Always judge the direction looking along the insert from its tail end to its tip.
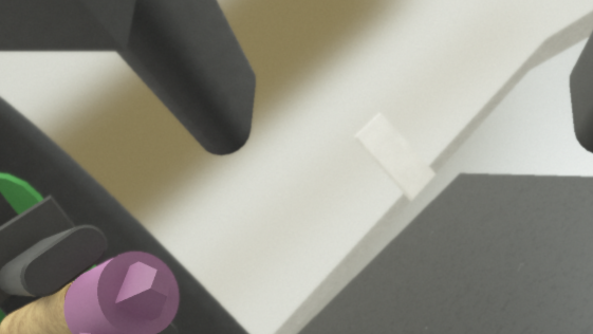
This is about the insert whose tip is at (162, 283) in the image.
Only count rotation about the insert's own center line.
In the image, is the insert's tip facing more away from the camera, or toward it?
Toward
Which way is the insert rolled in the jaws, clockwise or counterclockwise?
Clockwise
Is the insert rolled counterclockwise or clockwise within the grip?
Clockwise
